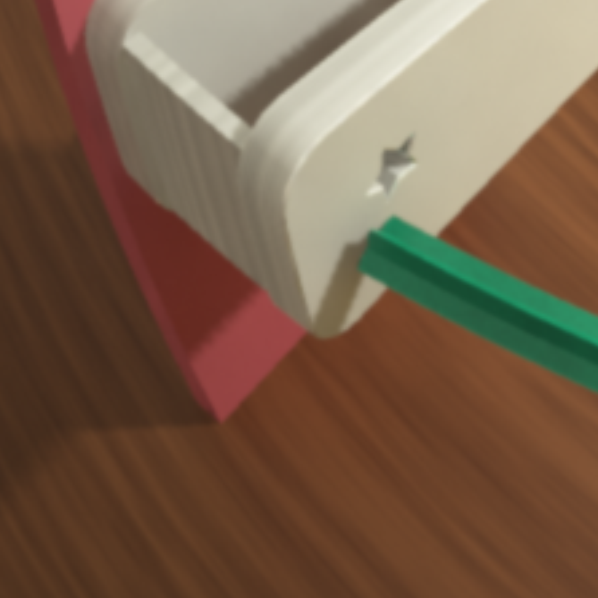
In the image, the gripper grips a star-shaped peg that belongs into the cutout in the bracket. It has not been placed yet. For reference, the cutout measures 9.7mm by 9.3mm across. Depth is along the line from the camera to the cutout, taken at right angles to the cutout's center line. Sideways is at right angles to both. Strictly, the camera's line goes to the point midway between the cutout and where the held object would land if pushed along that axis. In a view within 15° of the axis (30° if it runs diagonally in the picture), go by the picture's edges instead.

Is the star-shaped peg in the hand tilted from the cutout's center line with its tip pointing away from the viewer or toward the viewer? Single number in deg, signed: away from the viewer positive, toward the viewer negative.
0
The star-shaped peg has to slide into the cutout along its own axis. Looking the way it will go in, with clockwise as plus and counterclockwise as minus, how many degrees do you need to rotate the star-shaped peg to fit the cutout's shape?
-8°
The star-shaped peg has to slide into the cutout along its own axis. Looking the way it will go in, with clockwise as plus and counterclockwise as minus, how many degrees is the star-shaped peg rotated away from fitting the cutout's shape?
+8°
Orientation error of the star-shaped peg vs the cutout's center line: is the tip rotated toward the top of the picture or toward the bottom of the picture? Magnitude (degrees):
down, 6 degrees
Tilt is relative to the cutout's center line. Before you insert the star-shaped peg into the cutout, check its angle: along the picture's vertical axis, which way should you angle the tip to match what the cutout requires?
Up
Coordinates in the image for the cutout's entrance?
[394, 168]
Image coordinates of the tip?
[374, 245]
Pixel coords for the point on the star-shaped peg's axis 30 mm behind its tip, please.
[579, 350]
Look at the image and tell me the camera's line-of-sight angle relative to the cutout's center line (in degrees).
64 degrees
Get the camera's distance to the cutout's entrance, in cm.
13.7 cm
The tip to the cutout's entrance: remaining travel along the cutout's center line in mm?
1.9 mm
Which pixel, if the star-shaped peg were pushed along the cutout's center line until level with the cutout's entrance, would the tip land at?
[363, 237]
